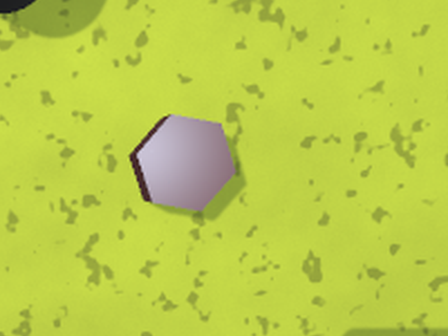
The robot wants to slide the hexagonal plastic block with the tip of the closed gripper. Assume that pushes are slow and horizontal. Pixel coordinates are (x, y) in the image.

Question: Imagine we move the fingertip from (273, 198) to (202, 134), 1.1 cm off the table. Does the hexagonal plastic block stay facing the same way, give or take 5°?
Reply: No
